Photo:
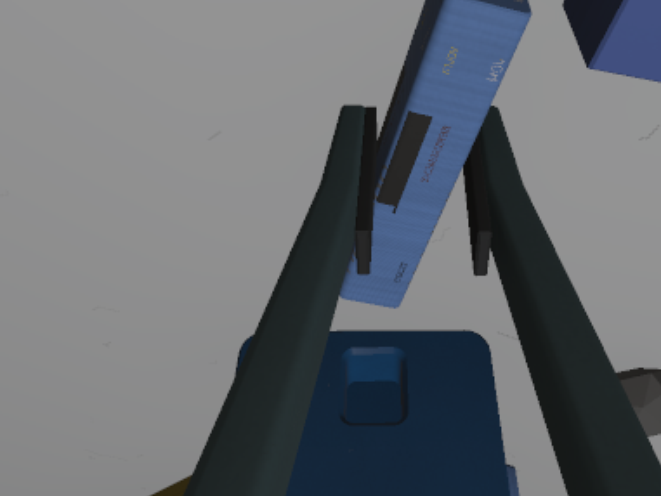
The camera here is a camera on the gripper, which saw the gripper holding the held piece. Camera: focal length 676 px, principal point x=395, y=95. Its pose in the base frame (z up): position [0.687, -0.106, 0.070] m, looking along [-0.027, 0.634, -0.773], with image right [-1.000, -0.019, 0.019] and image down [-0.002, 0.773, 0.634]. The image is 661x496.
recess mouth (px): x=373, y=384
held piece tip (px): x=370, y=272
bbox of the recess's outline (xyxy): [343, 351, 403, 420]
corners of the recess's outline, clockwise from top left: x=346, y=351, x=401, y=351, x=403, y=420, x=343, y=420
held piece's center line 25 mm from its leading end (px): x=398, y=200
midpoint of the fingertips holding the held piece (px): x=419, y=126
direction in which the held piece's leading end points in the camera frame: [-0.27, 0.77, 0.57]
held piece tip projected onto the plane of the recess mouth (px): x=371, y=382

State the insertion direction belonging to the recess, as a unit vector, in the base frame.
[0.00, 1.00, 0.00]

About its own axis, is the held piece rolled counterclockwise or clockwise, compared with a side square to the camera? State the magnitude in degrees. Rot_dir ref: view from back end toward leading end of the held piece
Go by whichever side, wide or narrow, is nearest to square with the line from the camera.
15° counterclockwise

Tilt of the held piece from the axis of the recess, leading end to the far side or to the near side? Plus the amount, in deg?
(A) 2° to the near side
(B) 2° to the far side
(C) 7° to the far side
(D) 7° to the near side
A

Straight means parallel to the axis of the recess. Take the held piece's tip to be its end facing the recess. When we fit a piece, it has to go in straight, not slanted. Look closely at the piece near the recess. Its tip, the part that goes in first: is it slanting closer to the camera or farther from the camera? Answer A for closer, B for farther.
A

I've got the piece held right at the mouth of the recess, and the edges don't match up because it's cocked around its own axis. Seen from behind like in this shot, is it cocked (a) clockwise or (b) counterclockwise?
a

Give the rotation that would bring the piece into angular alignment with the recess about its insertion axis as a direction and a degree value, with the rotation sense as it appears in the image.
anticlockwise 2 deg

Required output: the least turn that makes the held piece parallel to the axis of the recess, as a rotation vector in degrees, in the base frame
[-2, 0, 14]

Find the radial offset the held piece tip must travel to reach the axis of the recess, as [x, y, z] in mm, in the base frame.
[-0.7, 0.0, 0.7]

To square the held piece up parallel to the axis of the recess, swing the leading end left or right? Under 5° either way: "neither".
right

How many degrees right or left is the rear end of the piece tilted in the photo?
14° right.
